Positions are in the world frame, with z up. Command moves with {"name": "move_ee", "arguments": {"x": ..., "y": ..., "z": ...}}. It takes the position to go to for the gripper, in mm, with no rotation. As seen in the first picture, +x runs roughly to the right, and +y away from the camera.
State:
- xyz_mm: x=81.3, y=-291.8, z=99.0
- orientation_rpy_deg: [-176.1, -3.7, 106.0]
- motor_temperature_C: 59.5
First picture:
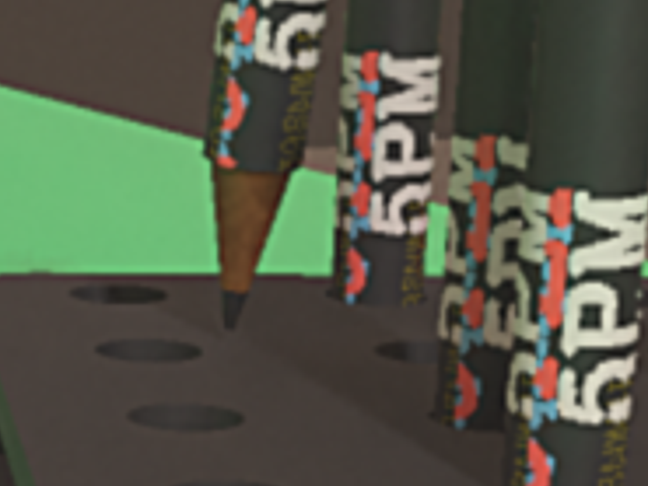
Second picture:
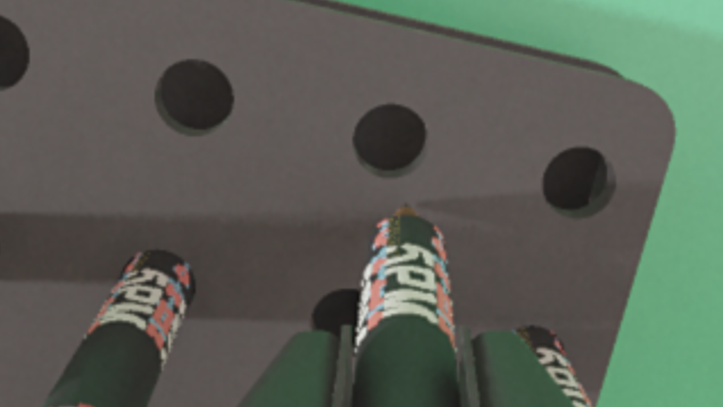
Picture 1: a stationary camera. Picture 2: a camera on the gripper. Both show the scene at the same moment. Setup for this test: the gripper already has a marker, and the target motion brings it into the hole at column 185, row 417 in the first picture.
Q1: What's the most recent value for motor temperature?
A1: 59.5 C
